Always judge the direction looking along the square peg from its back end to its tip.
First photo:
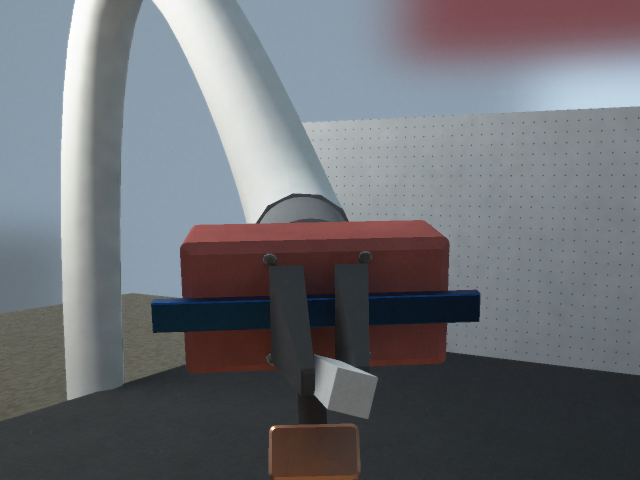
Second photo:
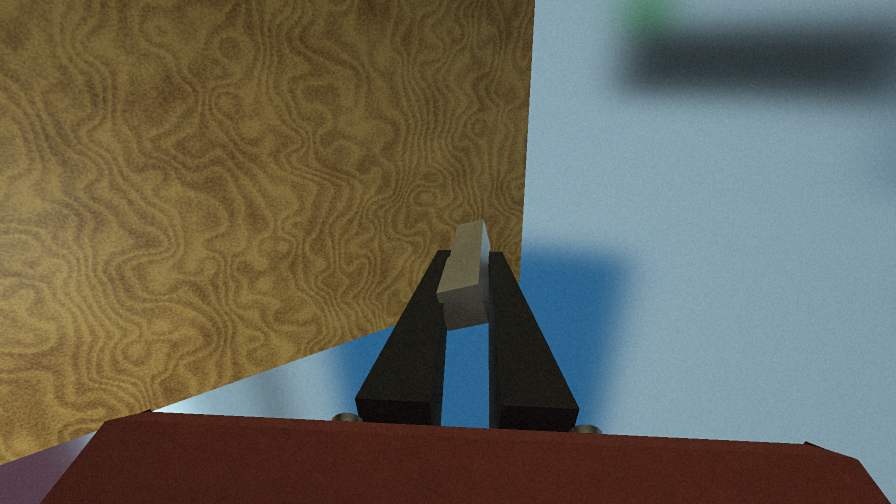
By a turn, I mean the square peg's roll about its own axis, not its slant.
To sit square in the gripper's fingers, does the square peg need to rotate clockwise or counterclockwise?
Clockwise

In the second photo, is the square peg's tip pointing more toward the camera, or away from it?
Away

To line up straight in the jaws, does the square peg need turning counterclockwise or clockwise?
Clockwise

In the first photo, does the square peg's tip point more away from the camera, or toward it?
Toward
